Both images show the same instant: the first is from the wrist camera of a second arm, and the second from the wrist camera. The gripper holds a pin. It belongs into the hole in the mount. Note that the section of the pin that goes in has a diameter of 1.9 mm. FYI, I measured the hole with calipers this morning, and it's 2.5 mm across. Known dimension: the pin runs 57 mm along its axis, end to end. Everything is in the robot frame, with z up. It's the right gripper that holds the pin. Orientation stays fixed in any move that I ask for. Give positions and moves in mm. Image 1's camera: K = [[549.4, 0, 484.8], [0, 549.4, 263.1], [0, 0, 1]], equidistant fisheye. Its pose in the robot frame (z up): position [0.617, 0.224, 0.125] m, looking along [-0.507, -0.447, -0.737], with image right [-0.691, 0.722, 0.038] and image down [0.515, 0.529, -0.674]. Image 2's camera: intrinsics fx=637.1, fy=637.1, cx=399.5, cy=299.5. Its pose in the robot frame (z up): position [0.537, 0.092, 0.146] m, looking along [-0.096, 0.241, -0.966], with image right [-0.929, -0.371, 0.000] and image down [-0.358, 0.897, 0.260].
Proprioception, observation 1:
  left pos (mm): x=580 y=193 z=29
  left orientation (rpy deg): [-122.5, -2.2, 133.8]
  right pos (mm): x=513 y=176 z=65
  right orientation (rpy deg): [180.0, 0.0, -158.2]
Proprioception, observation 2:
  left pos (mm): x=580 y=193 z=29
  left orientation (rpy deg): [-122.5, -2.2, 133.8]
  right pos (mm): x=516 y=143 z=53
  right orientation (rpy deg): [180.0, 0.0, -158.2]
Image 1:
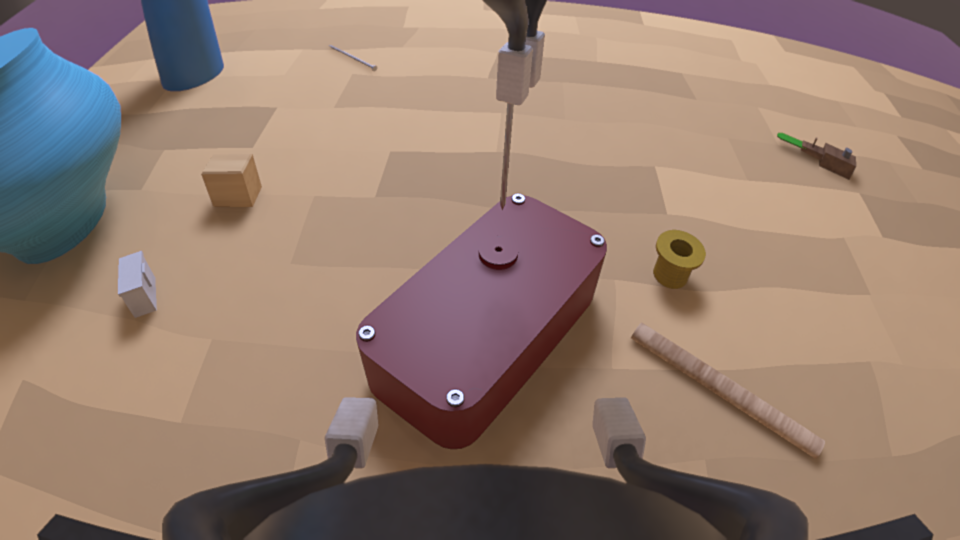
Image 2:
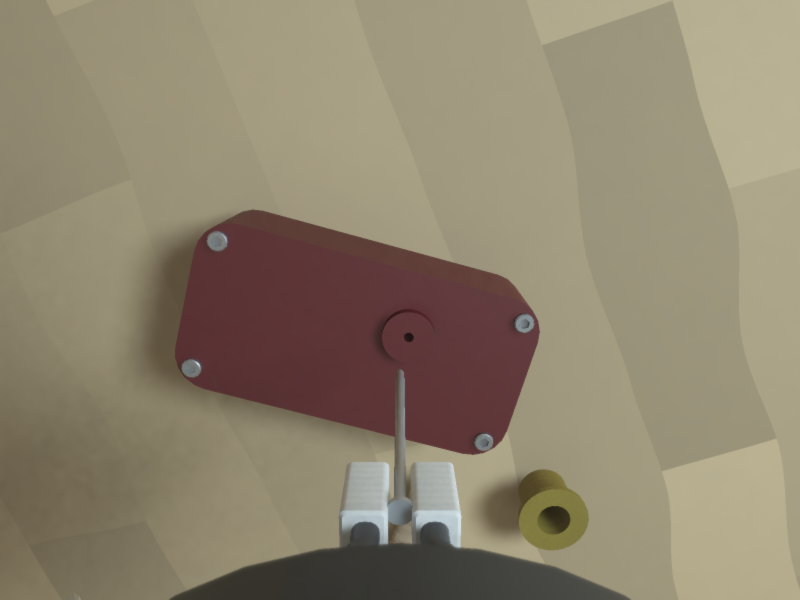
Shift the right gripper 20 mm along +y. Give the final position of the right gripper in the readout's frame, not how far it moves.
x=516 y=163 z=53

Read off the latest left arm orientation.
[-122.5, -2.2, 133.8]

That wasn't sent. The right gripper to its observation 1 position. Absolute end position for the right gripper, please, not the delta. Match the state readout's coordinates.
x=513 y=176 z=65
